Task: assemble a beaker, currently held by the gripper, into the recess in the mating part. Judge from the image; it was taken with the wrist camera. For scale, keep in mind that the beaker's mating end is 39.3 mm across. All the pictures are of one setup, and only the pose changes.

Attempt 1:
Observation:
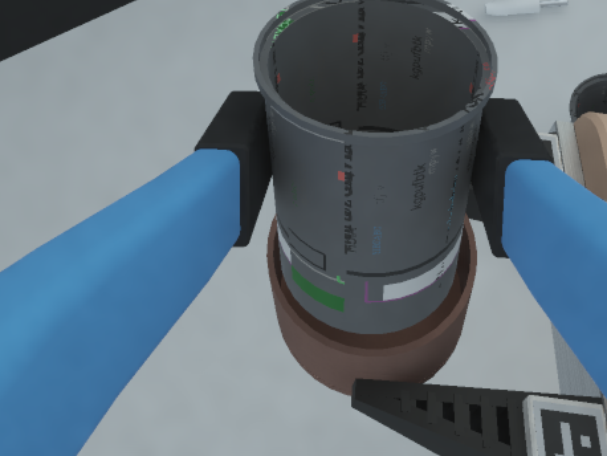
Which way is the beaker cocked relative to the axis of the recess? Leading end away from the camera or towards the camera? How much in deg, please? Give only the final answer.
11.2 degrees towards

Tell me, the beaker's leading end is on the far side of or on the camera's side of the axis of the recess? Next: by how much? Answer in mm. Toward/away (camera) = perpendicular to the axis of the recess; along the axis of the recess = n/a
4.6 mm to the camera's side

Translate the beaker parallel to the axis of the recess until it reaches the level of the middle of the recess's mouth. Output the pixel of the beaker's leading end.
[367, 264]

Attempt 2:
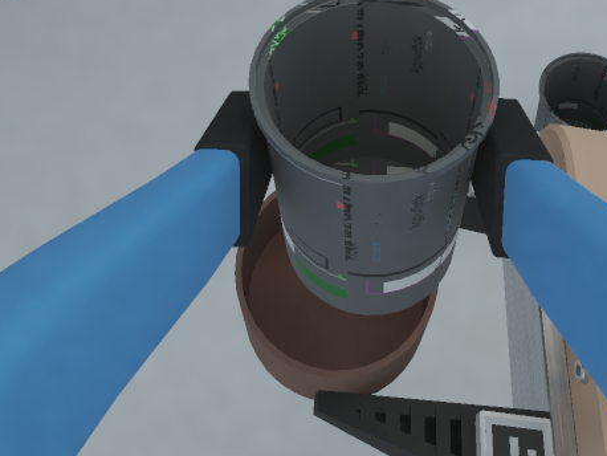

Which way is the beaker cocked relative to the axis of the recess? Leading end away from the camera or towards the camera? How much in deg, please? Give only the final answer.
5.9 degrees towards

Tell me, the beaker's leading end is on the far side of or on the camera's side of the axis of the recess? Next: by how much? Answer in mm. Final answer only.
4.6 mm to the far side

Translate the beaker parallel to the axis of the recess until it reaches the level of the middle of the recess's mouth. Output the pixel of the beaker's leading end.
[367, 248]

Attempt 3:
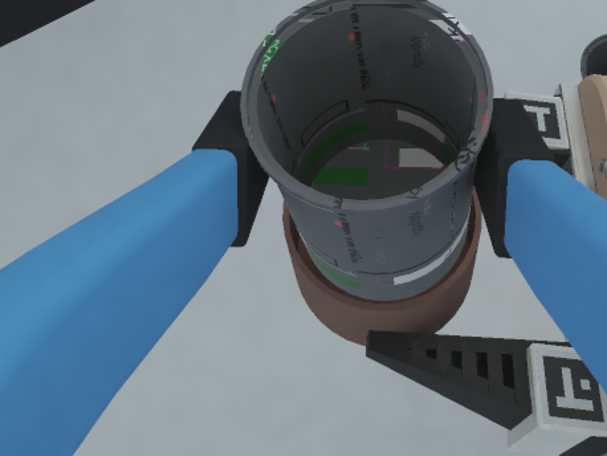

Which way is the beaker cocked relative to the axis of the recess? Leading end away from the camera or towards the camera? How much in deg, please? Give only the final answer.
3.7 degrees away

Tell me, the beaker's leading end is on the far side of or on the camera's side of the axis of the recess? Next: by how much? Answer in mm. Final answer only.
4.9 mm to the camera's side

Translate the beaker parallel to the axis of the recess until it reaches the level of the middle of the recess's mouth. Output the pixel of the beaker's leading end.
[383, 226]

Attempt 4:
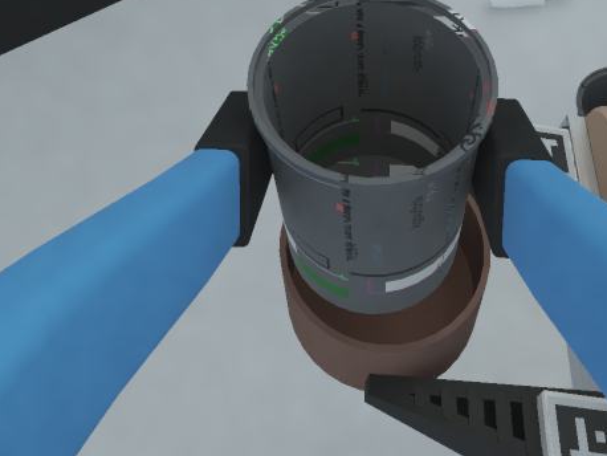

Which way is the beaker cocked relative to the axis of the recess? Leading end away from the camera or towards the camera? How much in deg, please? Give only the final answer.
0.0 degrees

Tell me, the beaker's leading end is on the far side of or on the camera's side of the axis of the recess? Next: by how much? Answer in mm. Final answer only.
1.3 mm to the far side

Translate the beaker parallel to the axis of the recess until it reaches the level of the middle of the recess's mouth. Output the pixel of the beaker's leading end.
[372, 234]

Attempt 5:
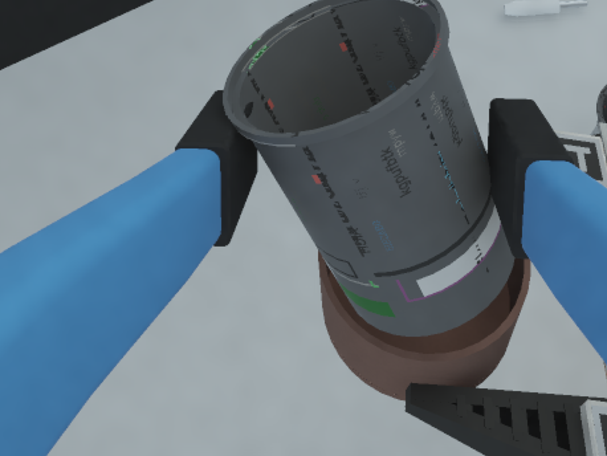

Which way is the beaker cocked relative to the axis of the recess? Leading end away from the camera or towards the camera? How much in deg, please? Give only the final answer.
10.6 degrees towards

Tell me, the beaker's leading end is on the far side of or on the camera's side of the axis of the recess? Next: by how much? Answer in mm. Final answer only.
5.2 mm to the camera's side

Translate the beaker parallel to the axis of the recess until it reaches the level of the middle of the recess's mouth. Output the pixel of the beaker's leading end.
[424, 270]

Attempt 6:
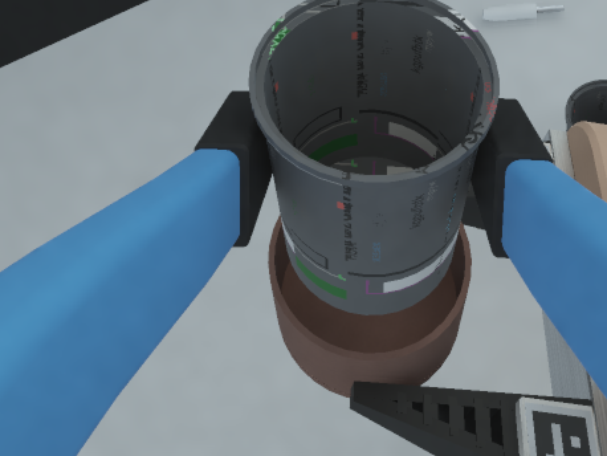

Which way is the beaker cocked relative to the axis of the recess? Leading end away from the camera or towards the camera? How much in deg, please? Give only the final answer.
0.0 degrees

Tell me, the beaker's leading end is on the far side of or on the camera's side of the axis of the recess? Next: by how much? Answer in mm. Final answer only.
0.0 mm

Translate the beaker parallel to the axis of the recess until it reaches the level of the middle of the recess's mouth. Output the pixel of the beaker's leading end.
[369, 252]

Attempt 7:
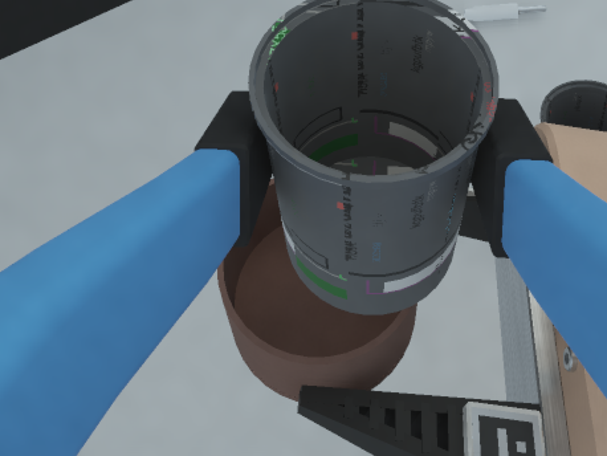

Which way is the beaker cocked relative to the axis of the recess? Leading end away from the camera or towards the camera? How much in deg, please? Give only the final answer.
0.1 degrees away

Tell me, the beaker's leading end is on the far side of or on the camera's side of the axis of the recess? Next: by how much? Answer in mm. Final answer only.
0.9 mm to the far side

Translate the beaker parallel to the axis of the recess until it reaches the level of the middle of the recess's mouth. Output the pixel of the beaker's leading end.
[369, 249]
